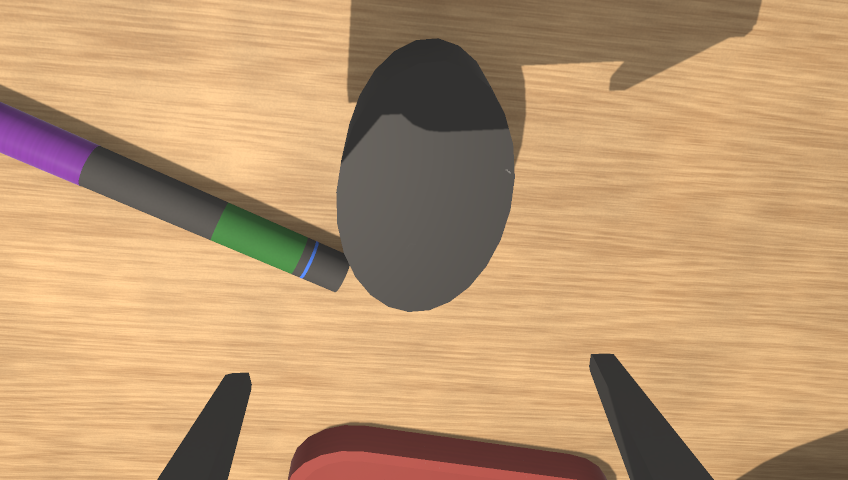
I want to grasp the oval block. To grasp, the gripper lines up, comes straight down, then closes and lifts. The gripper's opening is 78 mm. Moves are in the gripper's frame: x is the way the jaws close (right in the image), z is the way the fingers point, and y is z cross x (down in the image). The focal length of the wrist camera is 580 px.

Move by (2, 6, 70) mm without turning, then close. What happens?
The fingers miss it, and close on air.
